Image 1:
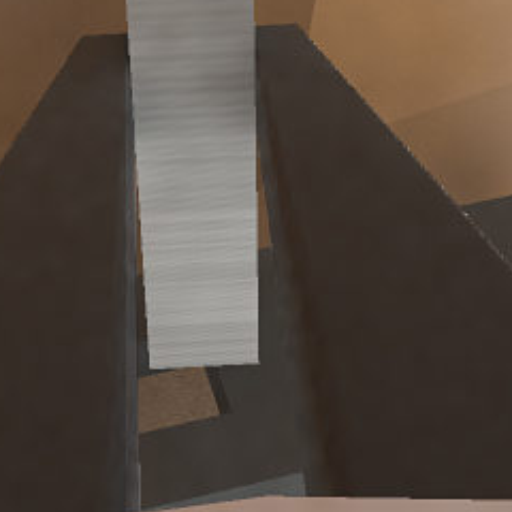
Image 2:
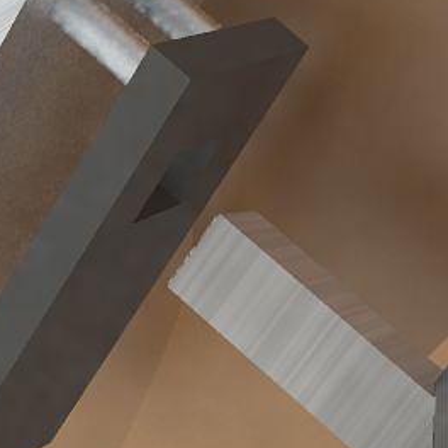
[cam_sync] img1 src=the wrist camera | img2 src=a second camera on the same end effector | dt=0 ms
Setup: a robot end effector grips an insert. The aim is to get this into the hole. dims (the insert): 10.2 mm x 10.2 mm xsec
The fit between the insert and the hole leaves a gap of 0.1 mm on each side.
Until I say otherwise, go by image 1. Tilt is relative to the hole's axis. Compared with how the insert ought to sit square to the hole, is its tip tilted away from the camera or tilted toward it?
Away from the camera

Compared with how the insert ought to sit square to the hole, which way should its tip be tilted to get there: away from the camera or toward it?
Toward it

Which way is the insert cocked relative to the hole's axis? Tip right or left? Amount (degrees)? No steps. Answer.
right, 1°

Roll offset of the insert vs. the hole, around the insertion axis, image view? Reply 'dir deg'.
cw 12

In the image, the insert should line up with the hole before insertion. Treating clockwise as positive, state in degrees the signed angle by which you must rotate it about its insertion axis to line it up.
-12°

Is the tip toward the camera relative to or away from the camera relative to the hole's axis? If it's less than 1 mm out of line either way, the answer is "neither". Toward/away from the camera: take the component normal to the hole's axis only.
neither

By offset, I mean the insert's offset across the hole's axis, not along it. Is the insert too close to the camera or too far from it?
Too far
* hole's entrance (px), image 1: x=165, y=380
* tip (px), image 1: x=201, y=323
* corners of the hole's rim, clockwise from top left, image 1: x=101, y=349, x=203, y=327, x=231, y=412, x=126, y=436
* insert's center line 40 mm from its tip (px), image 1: x=189, y=18
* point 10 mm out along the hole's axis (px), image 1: x=164, y=311
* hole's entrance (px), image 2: x=179, y=179
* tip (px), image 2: x=210, y=245
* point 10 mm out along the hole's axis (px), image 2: x=244, y=237
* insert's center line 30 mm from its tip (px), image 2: x=412, y=421
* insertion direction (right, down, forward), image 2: [-0.75, -0.63, 0.18]
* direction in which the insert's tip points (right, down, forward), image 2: [-0.76, -0.62, 0.21]
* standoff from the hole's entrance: 7.4 mm
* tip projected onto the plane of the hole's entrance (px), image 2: x=163, y=203
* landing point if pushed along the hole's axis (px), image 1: x=201, y=373

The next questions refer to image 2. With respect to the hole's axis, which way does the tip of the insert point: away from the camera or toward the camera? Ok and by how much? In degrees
away, 2°

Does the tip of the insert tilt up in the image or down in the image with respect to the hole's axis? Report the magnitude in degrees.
down, 1°

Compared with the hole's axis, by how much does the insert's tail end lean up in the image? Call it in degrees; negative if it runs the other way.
1
